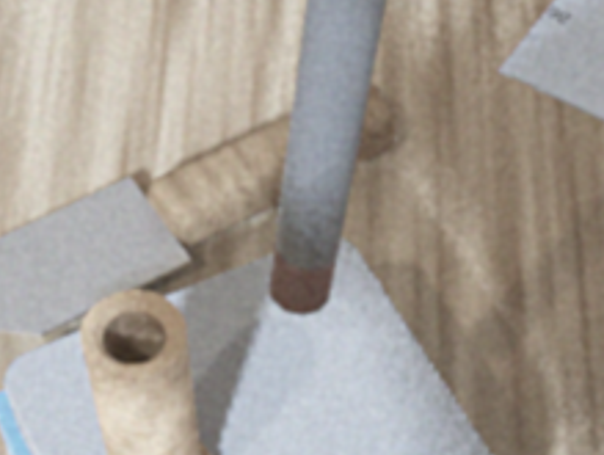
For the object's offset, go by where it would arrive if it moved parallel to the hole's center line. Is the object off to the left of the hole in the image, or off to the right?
It's off to the right.
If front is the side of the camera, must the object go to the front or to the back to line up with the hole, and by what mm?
To the front, 0.7 mm.
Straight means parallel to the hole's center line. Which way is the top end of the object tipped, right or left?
It's tipped right.
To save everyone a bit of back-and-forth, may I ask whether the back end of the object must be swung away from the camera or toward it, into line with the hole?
Toward
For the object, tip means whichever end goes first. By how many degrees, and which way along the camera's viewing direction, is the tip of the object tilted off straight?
1.8° toward the camera
